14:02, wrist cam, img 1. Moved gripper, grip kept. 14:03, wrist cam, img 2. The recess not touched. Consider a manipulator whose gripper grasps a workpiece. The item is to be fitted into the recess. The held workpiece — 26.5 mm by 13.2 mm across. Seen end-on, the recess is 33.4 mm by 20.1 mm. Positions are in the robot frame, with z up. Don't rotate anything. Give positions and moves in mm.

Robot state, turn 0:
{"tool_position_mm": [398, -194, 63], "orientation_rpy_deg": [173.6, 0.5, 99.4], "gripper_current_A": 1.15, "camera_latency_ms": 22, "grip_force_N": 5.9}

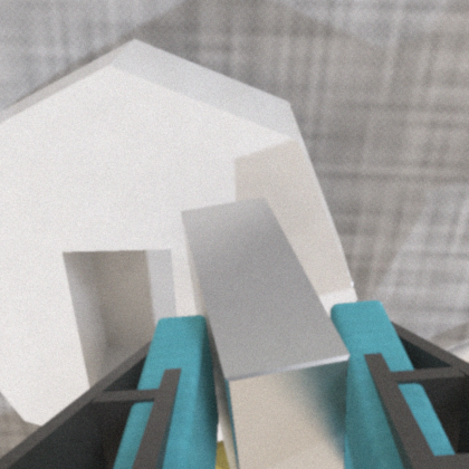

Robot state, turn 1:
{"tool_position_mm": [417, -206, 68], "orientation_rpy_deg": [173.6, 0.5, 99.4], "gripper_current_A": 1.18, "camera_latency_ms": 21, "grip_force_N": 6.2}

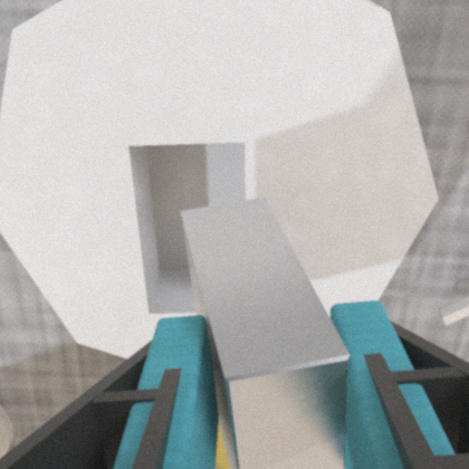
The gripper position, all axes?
[417, -206, 68]
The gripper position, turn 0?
[398, -194, 63]
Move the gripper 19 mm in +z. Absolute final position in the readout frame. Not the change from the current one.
[417, -206, 87]
